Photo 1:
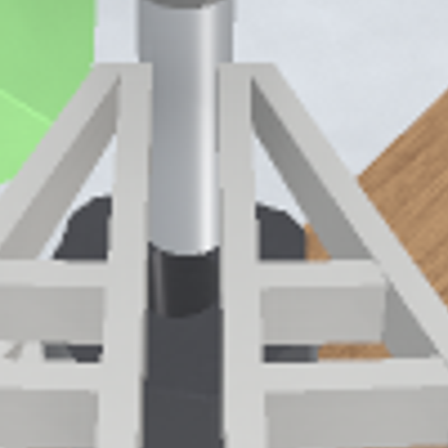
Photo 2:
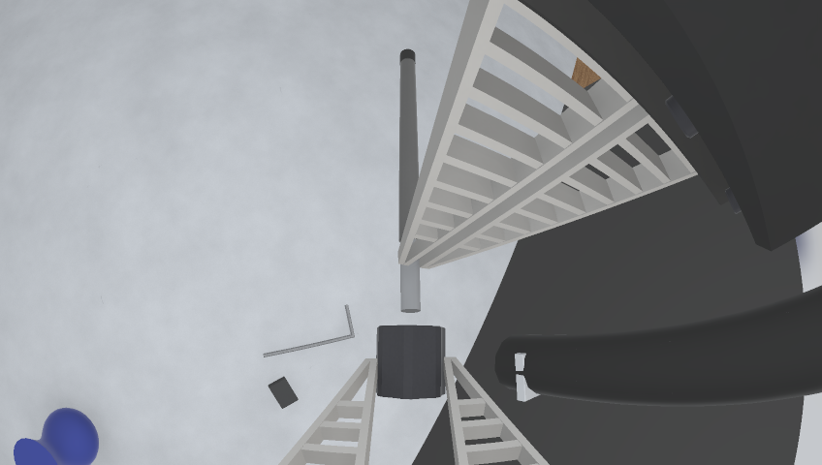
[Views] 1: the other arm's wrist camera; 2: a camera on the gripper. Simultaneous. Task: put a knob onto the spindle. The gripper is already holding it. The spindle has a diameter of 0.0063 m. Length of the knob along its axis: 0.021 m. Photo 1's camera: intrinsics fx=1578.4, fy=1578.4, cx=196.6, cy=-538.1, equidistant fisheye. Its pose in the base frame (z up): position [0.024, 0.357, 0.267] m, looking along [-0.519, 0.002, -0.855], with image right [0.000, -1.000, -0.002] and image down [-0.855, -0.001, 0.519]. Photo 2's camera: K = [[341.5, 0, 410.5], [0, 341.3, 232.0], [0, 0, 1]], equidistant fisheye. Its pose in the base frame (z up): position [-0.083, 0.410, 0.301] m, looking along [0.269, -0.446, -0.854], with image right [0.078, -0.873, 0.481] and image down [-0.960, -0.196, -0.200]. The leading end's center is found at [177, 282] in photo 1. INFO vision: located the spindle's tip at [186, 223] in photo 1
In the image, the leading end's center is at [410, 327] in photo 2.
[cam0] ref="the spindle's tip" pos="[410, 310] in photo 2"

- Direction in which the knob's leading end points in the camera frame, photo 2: [0.01, -0.94, 0.33]
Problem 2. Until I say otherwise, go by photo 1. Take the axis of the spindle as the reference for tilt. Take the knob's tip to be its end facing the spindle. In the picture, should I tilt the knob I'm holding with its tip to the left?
No
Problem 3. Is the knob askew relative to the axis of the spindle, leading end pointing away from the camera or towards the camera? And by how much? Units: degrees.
5° towards
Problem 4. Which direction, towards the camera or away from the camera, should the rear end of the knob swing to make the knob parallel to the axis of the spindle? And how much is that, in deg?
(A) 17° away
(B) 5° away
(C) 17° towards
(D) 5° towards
D
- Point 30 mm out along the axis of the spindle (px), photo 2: [411, 405]
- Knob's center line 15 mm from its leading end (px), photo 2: [410, 375]
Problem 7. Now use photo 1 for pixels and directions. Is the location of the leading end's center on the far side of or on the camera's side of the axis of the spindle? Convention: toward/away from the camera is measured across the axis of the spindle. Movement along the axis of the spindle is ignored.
Camera's side
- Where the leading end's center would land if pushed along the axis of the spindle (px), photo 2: [410, 310]
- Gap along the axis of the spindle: 5.5 mm
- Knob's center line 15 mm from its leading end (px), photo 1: [184, 380]
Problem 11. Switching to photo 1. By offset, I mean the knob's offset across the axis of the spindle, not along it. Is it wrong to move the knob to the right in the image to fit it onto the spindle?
No
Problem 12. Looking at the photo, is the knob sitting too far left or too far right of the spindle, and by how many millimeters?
Too far left, 0.7 mm
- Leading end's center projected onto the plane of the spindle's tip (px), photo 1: [177, 234]
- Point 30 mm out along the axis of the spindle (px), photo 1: [188, 445]
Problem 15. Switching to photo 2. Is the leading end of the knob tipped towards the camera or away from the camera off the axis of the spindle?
Towards
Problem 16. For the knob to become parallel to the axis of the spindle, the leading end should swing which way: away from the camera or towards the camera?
Away
